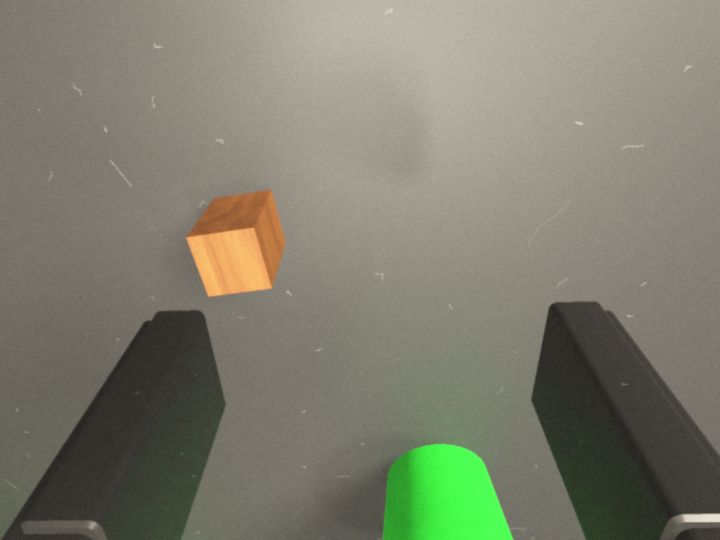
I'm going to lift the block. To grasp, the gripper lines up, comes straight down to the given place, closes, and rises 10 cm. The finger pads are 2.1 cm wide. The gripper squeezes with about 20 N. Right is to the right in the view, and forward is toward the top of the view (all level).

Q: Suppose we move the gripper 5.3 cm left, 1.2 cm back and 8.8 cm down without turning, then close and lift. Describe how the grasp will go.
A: It's held firmly, and lifts cleanly.

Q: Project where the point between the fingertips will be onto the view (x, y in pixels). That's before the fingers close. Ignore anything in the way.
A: [219, 218]

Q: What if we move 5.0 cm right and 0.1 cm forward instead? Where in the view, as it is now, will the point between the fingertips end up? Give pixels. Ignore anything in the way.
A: [651, 357]

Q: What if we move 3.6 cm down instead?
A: [373, 260]

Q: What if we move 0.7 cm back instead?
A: [375, 386]

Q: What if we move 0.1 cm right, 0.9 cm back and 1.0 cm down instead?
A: [378, 361]
